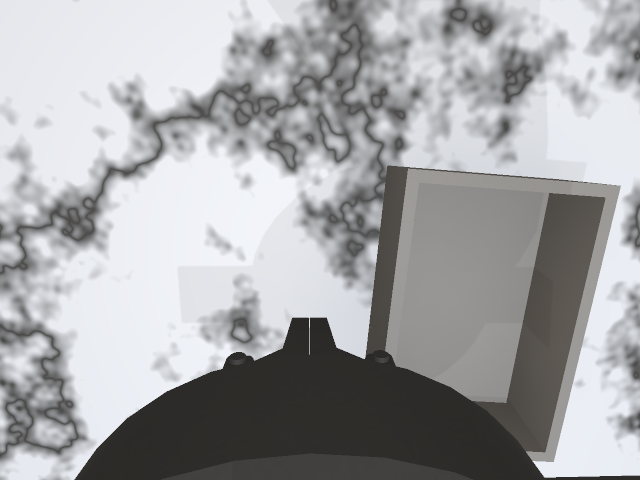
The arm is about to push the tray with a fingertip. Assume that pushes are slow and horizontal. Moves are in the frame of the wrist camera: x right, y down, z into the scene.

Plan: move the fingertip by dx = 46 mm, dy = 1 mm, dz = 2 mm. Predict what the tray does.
It slides, and turns counterclockwise by about 10° (seen from above).
